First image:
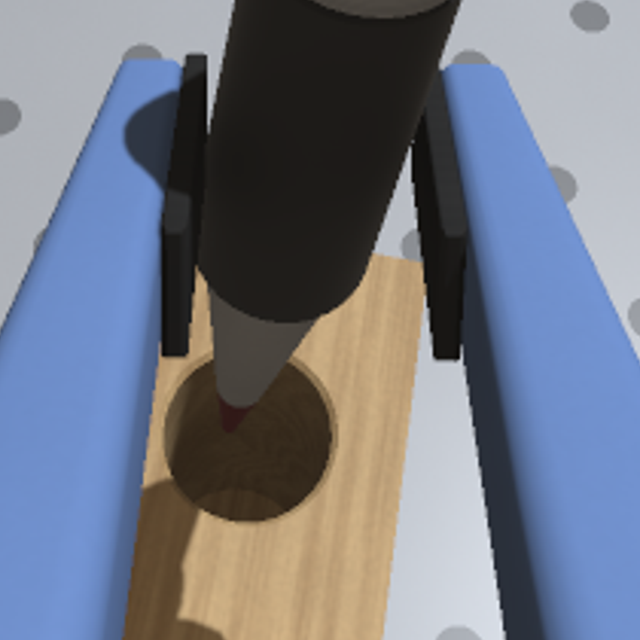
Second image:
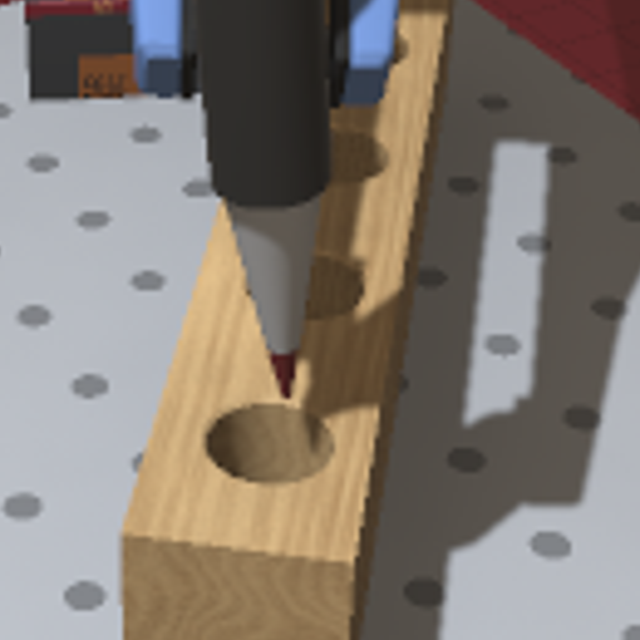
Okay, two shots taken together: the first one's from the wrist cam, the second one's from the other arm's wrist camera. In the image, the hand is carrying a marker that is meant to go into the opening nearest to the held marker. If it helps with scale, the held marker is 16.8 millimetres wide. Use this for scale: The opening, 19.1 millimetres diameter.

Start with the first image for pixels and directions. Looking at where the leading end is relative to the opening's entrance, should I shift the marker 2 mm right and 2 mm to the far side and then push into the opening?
Not yet. Swing the marker's top 5° left, pivoting on its leading end. Then make that move, and slide it straight in.

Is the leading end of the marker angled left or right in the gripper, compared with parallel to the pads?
Left
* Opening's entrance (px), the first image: (248, 431)
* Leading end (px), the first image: (229, 424)
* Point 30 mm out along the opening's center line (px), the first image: (261, 301)
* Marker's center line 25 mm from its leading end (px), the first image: (260, 310)
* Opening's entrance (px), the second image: (270, 439)
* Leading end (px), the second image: (286, 394)
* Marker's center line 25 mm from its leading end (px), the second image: (276, 257)
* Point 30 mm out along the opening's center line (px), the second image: (275, 275)
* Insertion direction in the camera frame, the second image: [0.03, 0.80, 0.60]
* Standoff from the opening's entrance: 7 mm
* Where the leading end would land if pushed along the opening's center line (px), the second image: (285, 430)
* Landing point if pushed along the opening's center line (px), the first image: (226, 451)

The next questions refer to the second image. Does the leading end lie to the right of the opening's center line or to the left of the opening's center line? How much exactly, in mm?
Right, 2 mm
